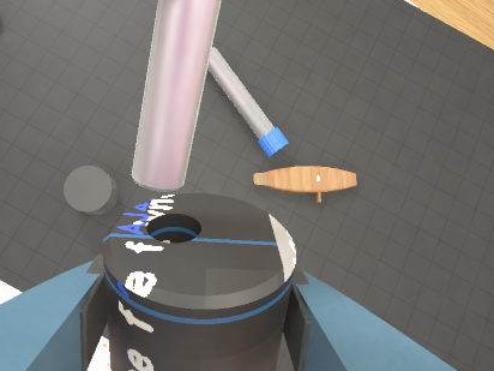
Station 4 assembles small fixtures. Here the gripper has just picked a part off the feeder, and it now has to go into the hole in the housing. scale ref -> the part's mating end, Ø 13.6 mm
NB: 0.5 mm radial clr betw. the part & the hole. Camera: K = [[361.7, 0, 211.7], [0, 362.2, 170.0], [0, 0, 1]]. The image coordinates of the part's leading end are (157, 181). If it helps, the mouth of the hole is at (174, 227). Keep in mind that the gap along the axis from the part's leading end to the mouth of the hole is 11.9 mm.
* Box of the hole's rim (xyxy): [146, 213, 201, 243]
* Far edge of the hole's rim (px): (173, 213)
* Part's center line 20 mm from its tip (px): (171, 105)
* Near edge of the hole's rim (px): (174, 243)
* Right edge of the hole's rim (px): (201, 227)
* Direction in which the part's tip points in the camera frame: [-0.21, 0.93, 0.31]
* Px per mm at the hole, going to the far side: 2.0
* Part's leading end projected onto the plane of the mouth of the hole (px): (157, 221)
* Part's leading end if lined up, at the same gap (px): (175, 187)
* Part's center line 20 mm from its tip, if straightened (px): (157, 105)
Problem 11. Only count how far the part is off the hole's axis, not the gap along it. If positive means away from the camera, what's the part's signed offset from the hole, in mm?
+2.9 mm
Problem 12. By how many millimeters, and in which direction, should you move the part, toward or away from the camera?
2.9 mm toward the camera
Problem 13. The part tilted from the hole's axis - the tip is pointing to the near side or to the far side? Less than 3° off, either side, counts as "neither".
Near side
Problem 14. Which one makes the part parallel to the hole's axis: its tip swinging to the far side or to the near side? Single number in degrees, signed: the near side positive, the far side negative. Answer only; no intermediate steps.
-4
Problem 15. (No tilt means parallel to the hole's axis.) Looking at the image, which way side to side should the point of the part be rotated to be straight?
Right
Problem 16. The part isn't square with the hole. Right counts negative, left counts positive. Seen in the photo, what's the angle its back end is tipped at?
-9°
